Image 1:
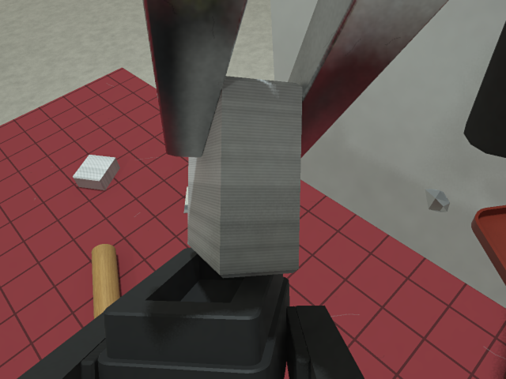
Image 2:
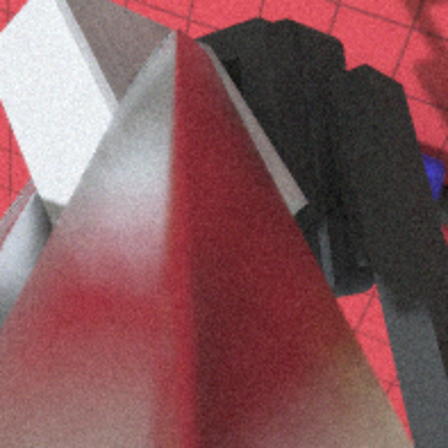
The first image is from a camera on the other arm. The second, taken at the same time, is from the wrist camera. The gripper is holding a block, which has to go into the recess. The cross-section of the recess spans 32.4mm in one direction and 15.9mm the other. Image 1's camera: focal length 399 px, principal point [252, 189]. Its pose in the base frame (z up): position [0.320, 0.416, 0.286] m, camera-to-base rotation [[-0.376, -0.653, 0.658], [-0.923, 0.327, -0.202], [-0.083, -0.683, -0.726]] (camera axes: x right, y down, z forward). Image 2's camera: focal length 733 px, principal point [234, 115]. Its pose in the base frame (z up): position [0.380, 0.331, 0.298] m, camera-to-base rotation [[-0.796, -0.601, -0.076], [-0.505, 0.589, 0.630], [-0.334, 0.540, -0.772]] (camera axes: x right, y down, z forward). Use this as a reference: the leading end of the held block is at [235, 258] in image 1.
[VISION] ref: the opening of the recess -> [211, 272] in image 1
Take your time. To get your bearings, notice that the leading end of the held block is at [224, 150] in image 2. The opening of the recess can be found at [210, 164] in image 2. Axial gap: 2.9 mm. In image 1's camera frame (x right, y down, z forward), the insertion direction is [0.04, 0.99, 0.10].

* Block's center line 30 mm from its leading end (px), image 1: [237, 119]
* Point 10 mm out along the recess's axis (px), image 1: [208, 227]
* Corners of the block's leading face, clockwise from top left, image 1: [191, 247], [243, 245], [292, 273], [223, 278]
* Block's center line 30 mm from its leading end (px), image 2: [85, 113]
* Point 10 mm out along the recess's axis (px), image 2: [170, 160]
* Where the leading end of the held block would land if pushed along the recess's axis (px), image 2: [235, 152]
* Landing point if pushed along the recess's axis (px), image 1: [235, 271]
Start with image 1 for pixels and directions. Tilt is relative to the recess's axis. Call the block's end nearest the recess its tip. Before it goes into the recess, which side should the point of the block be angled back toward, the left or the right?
It should be angled back toward the right.
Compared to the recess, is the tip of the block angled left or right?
Left.
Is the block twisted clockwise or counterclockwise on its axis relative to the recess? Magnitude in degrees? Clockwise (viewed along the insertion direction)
Counterclockwise, 28.8 degrees
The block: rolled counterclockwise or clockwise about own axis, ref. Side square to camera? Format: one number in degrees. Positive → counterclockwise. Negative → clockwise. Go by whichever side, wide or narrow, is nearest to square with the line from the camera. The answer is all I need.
+16.9
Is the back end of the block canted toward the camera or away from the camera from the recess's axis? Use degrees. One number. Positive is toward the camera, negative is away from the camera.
-3.7
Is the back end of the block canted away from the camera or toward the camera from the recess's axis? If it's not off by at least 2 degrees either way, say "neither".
Away
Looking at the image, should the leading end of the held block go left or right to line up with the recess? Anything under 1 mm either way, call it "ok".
Left
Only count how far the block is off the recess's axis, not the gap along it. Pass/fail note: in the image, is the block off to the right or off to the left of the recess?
Off to the right
